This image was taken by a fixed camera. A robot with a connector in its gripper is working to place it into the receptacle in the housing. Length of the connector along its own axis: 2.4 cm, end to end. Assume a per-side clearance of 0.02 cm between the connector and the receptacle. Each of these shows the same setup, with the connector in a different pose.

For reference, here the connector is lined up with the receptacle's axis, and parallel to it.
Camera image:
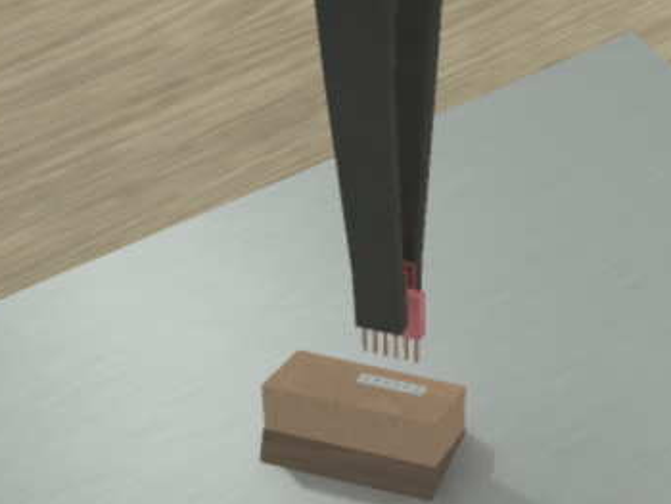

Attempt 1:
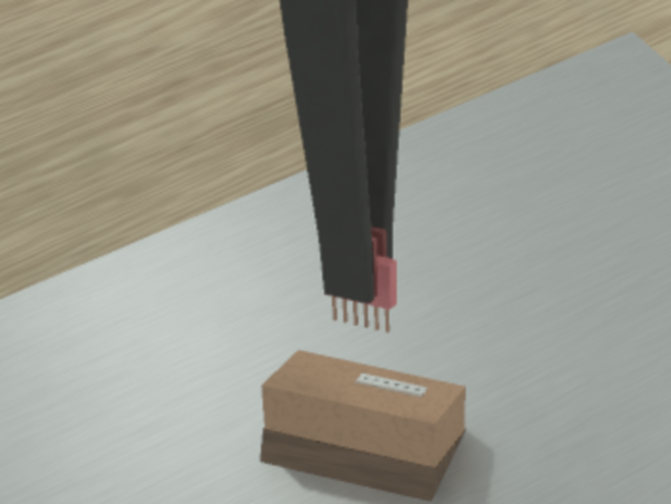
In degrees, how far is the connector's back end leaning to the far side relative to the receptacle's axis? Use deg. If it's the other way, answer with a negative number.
0
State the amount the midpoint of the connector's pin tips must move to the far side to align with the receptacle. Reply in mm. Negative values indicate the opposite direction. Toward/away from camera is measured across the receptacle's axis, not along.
5.3

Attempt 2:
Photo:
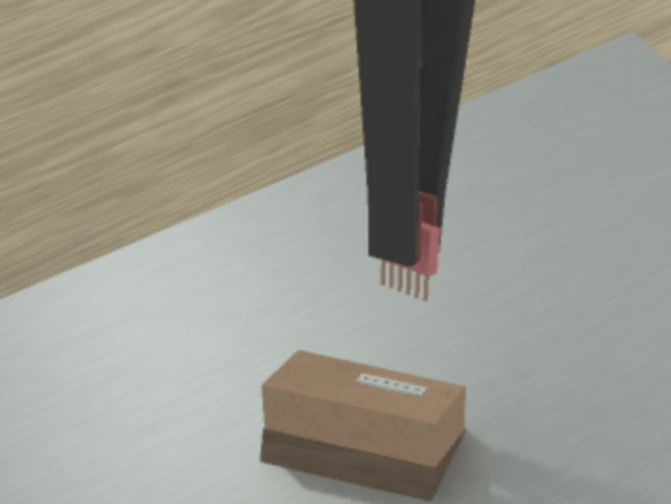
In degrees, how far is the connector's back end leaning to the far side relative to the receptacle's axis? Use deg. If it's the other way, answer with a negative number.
6
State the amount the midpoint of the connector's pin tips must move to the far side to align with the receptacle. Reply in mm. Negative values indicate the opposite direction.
-10.9
